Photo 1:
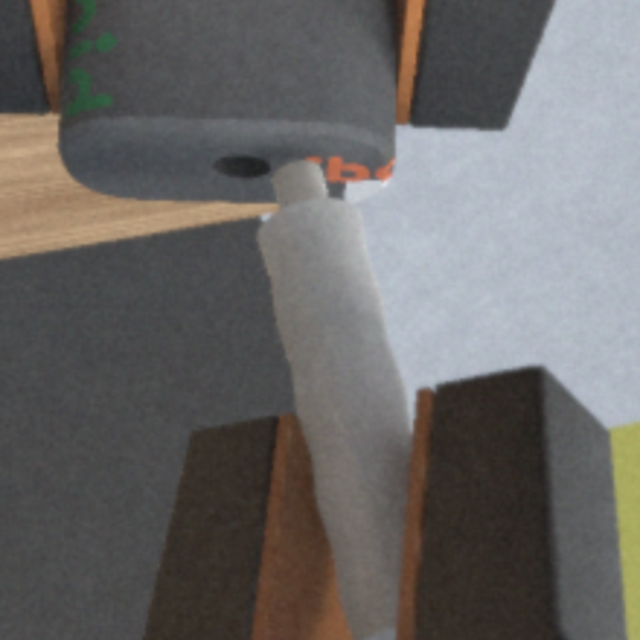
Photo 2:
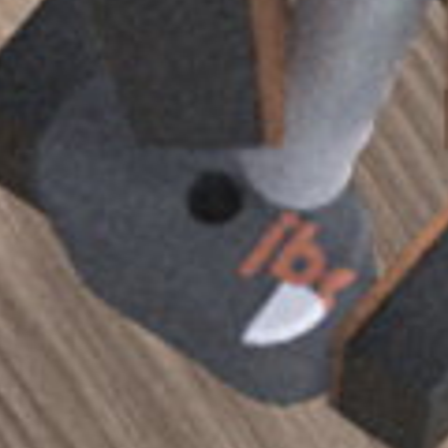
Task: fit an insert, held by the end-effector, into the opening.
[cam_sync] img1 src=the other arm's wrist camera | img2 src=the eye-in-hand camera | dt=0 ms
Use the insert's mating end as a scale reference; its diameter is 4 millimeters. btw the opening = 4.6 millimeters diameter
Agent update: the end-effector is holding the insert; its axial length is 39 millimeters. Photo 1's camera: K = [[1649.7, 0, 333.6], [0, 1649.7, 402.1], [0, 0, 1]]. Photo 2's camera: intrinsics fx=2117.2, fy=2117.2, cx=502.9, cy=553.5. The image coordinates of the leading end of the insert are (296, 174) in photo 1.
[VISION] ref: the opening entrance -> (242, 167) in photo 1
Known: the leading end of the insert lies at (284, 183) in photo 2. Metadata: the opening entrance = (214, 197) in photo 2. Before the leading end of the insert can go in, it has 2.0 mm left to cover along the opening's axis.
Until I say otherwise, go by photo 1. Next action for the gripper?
Tilt the insert's rear end 13° left and 10° farther from the camera, pivoting on its tip. Move the insert 4.4 mm left and 3.5 mm farther from the camera. Then slide it straight in.

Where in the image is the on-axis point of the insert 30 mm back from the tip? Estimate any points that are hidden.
(380, 522)

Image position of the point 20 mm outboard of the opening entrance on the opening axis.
(233, 403)

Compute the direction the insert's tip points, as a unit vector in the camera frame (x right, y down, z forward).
[-0.21, -0.89, 0.40]

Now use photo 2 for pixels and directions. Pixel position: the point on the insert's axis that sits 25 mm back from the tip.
(350, 28)

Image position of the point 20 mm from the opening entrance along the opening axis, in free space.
(174, 76)

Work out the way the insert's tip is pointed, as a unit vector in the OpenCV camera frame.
[-0.27, 0.24, 0.93]

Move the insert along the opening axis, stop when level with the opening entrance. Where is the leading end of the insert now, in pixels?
(287, 194)

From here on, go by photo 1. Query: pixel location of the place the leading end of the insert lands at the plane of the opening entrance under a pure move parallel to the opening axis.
(297, 151)
